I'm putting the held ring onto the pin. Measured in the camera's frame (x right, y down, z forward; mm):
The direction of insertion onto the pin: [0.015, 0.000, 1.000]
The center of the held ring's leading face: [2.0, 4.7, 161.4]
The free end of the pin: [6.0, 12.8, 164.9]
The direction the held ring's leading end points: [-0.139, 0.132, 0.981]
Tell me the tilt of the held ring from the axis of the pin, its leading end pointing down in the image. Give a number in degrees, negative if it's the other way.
8
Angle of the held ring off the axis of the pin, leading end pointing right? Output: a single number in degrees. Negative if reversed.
-9
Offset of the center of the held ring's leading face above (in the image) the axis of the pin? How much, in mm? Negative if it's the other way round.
8.2
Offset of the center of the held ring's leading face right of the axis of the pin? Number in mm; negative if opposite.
-4.0
